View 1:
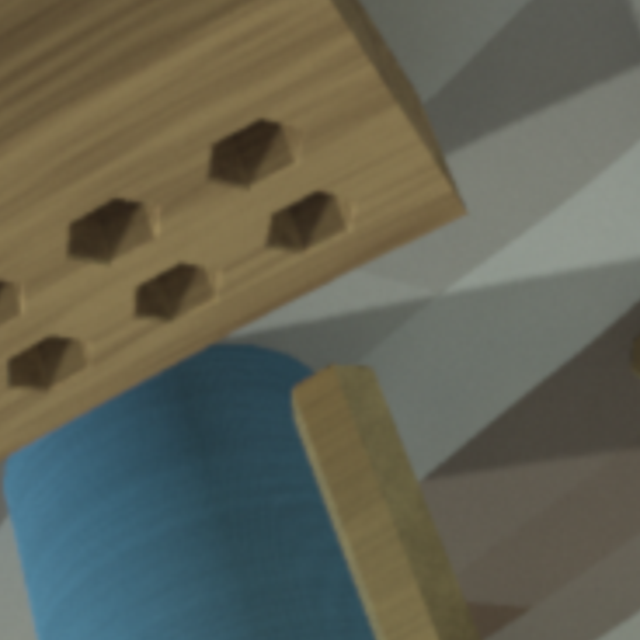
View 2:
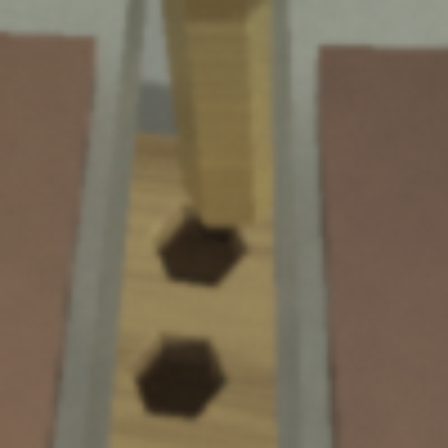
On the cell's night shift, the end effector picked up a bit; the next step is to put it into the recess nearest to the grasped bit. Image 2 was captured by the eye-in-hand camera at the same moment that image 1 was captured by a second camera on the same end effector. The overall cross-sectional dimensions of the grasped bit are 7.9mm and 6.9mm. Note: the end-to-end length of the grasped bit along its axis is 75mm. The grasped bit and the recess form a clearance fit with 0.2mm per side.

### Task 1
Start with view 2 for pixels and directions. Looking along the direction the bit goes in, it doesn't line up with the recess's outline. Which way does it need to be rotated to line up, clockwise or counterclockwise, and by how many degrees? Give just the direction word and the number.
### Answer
clockwise 7

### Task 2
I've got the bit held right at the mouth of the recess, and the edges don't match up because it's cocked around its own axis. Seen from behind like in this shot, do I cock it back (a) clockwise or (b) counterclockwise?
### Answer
a

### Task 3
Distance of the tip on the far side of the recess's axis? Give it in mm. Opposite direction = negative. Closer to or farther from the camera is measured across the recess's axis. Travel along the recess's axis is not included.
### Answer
-0.9

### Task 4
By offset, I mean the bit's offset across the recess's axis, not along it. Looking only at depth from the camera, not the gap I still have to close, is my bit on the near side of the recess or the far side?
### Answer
It's on the near side.

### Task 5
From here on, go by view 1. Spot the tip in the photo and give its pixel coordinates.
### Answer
(330, 386)

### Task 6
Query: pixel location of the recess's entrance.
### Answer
(311, 223)

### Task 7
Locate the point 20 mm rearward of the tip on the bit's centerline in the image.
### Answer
(409, 592)

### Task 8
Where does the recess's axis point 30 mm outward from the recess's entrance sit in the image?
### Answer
(418, 512)

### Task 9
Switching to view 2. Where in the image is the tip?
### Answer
(231, 188)

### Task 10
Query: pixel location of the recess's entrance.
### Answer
(198, 243)

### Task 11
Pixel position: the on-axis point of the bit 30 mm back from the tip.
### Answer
(221, 39)

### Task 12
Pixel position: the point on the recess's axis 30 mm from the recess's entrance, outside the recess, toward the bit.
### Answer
(189, 116)

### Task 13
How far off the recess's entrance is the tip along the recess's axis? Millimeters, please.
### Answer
16.1 mm

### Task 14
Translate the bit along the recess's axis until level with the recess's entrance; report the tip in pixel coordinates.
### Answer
(233, 252)

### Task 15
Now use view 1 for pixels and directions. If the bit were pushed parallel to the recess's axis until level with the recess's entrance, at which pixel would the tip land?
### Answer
(278, 238)
